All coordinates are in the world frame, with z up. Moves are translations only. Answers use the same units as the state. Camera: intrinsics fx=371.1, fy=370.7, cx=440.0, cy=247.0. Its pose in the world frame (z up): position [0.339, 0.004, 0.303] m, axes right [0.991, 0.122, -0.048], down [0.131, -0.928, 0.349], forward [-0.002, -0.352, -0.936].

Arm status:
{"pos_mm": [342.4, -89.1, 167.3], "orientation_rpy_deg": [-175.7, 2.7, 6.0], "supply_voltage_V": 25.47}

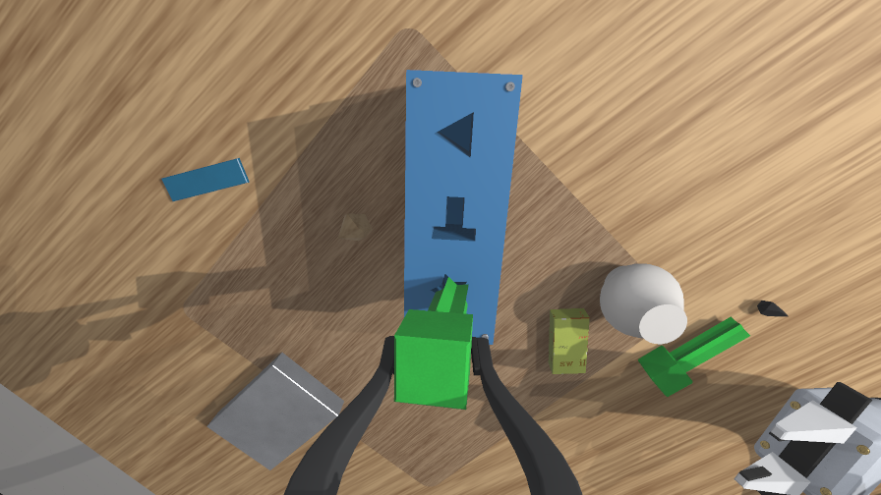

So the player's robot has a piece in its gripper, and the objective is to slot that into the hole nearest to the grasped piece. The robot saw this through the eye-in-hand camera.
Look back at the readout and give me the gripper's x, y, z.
[342.4, -89.1, 167.3]
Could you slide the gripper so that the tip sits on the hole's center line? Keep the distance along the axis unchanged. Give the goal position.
[340.5, -90.2, 167.3]
